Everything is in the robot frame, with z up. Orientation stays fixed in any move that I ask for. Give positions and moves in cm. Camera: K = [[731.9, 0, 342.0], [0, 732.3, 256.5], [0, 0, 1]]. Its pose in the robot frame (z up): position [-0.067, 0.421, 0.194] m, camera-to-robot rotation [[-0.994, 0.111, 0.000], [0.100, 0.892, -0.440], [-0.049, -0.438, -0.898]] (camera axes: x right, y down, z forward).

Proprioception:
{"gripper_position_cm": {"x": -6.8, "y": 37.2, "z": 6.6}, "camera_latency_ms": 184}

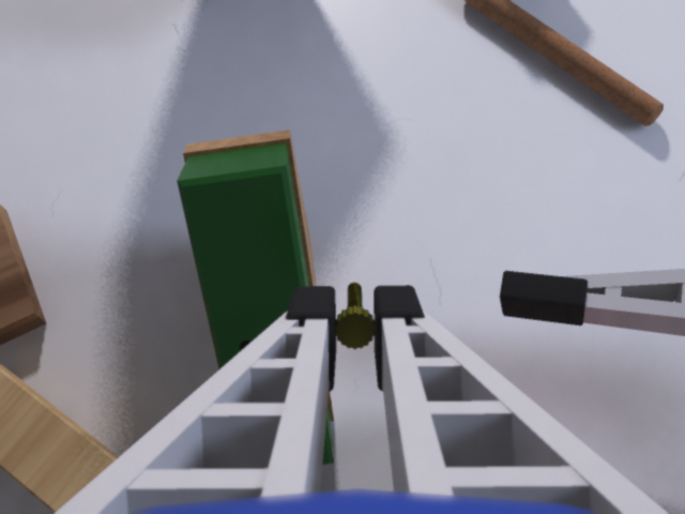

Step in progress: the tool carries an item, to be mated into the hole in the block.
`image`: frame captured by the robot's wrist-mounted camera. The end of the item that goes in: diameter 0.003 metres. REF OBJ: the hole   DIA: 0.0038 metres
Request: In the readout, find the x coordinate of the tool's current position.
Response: -6.8
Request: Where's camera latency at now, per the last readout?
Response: 184 ms
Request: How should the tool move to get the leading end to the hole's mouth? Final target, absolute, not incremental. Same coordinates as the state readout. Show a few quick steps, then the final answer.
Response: Now at {"x": -6.8, "y": 37.2, "z": 6.6}
Move by {"x": 2.5, "y": 0.4, "z": -1.8}
x: -6.8 + 2.5 = -4.3
y: 37.2 + 0.4 = 37.6
z: 6.6 - 1.8 = 4.8
So: {"x": -4.3, "y": 37.6, "z": 4.8}
